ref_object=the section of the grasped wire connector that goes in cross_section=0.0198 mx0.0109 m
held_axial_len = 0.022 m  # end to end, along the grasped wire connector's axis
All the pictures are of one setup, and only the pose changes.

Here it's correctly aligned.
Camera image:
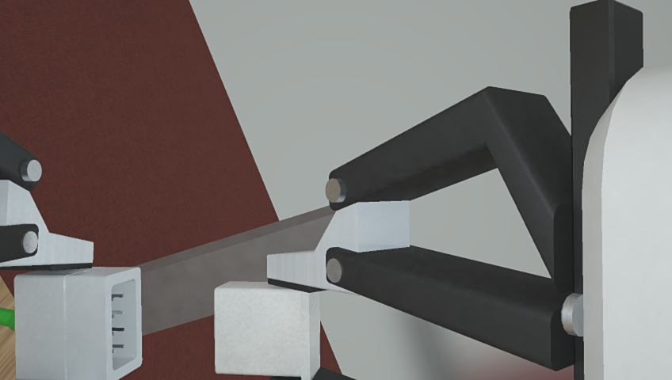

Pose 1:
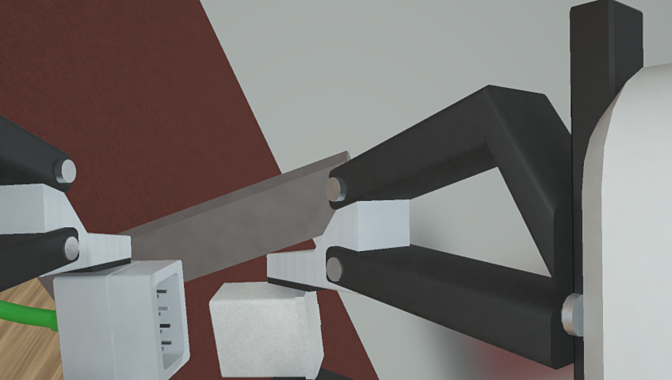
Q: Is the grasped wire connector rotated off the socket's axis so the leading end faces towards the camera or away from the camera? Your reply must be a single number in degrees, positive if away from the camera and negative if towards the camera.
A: 1
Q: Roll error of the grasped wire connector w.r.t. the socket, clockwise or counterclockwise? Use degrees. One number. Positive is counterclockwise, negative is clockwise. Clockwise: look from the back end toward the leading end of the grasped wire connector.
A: 10
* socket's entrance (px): (171,319)
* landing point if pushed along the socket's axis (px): (179,329)

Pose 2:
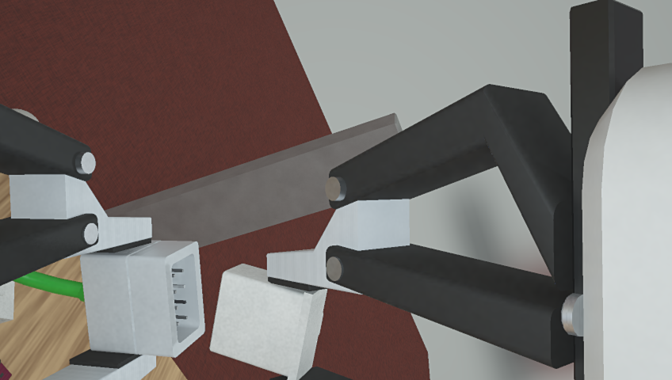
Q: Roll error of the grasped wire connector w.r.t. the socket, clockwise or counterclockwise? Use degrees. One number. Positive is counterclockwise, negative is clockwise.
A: -5
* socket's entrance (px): (186,297)
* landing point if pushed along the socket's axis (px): (178,303)

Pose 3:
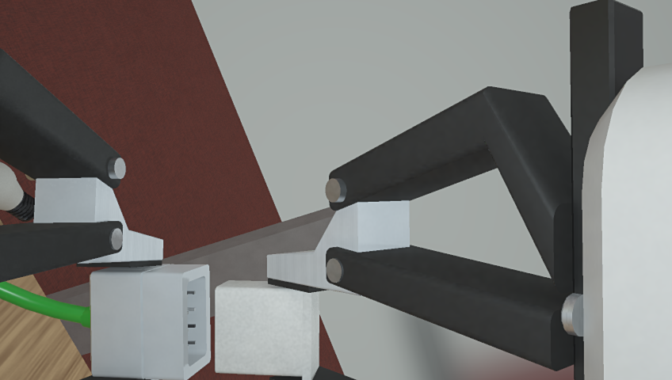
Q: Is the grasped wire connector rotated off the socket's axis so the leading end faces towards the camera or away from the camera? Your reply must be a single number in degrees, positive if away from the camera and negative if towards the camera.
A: -3
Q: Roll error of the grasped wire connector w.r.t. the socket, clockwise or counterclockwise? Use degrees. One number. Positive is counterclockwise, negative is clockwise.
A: 0
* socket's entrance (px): (197,319)
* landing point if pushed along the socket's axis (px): (188,324)

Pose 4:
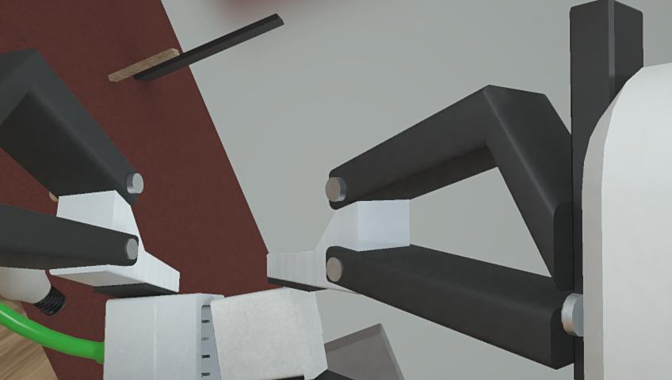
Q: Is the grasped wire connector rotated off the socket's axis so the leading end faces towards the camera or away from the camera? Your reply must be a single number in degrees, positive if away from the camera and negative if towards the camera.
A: 4
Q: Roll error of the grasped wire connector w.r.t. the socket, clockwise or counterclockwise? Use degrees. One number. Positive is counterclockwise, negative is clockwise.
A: 6
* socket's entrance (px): (211,347)
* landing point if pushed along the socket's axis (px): (210,340)

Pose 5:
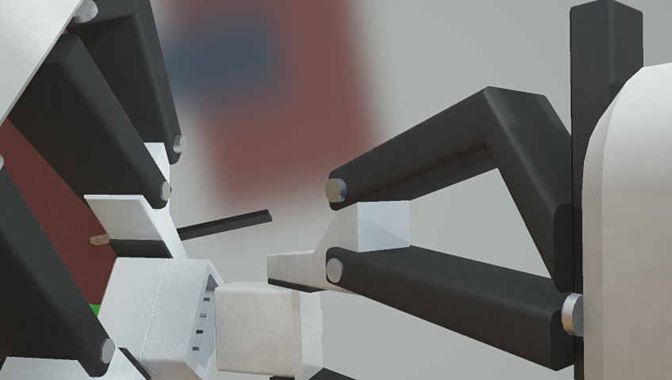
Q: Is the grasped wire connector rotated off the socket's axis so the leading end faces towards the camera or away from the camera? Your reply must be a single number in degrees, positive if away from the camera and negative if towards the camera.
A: 13
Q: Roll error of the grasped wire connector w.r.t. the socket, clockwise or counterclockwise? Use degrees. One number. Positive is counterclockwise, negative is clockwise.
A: 34
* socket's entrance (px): (207,320)
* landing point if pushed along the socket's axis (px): (210,324)

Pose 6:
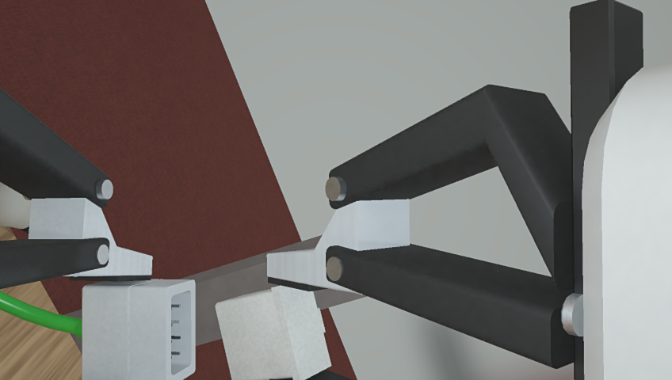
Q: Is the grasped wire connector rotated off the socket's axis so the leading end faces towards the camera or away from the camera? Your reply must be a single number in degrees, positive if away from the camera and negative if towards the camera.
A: 28
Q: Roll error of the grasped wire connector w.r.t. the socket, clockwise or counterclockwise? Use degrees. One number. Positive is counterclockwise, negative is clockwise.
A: 2
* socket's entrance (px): (181,331)
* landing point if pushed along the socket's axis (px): (174,335)

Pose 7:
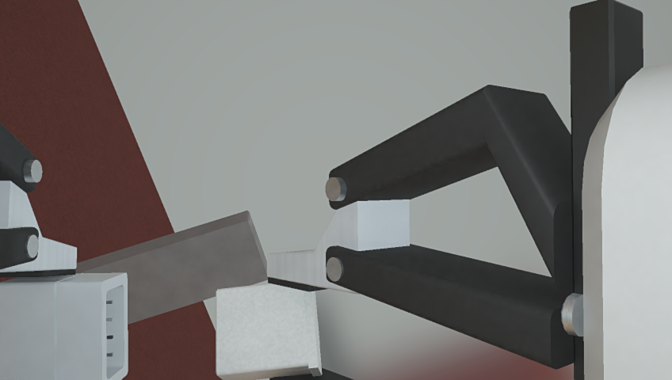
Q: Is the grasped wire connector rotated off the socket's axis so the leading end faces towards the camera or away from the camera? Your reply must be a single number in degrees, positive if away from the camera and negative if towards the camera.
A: 3
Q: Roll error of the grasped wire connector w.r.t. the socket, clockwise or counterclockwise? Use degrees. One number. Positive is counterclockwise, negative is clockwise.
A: -27
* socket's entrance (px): (115,330)
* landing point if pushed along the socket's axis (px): (111,337)
